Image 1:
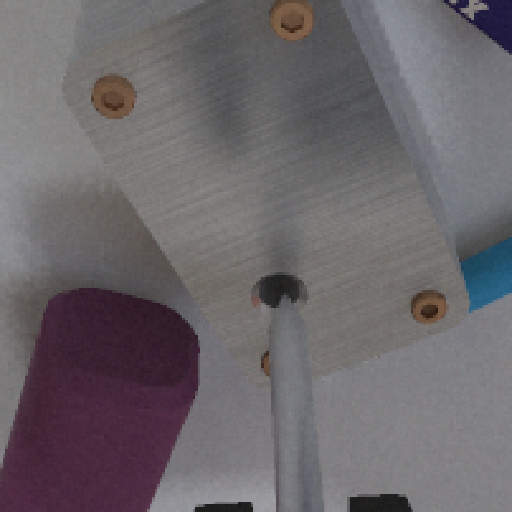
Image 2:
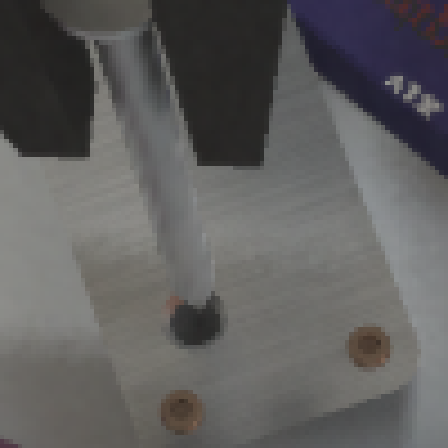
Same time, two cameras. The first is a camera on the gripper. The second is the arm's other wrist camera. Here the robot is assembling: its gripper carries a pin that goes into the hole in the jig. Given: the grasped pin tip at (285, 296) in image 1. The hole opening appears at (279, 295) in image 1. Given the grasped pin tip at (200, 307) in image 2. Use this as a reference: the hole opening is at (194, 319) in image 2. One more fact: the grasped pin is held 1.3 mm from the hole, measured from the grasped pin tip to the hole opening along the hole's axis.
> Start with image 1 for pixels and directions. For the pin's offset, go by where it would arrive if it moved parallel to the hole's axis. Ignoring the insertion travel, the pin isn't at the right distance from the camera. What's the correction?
Move it farther from the camera.
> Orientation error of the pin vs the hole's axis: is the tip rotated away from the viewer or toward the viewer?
Away
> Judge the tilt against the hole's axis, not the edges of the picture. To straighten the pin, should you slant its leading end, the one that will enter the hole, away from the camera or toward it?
toward
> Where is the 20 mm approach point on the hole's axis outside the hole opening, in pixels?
(286, 397)
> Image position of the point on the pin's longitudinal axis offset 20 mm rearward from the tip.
(292, 395)
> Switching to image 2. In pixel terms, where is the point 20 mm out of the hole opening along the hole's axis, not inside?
(170, 243)
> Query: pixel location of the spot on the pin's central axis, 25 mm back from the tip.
(170, 200)
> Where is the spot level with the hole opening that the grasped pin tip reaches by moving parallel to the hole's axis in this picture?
(201, 311)
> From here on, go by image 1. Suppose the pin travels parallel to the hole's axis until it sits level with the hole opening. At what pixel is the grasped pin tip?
(285, 290)
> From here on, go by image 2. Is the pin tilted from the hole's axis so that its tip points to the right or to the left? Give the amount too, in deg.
1° left
